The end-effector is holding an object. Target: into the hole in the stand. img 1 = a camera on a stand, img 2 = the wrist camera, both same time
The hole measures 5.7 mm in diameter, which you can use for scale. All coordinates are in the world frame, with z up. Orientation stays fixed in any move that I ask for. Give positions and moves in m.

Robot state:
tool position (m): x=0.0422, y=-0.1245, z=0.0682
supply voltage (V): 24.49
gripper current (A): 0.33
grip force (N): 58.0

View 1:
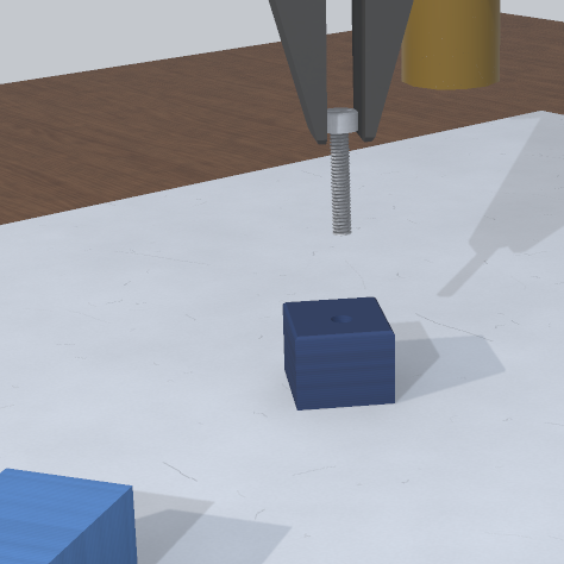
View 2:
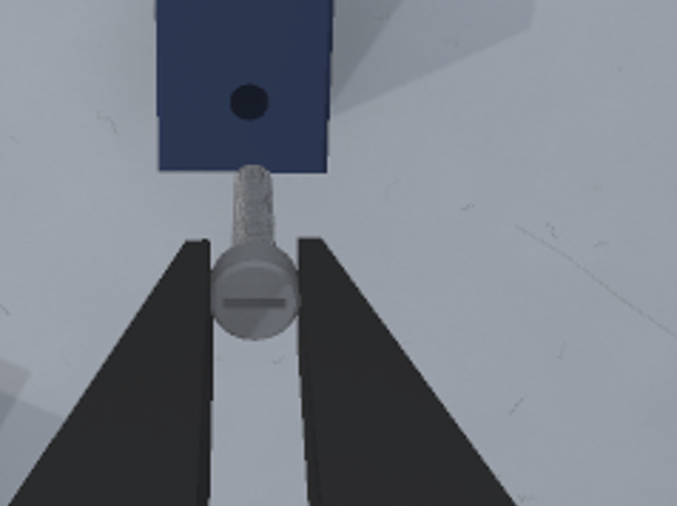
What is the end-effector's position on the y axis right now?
-0.1245 m

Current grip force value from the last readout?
58.0 N
